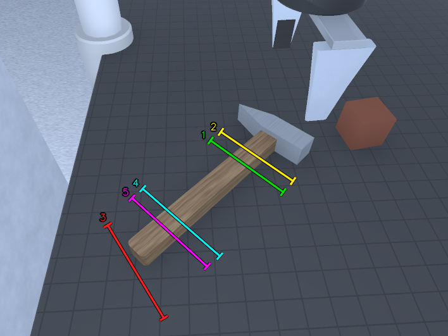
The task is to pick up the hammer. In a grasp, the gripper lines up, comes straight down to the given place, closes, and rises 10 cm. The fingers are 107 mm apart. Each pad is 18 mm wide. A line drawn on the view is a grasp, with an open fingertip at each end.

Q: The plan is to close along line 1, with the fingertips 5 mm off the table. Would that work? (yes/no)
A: yes
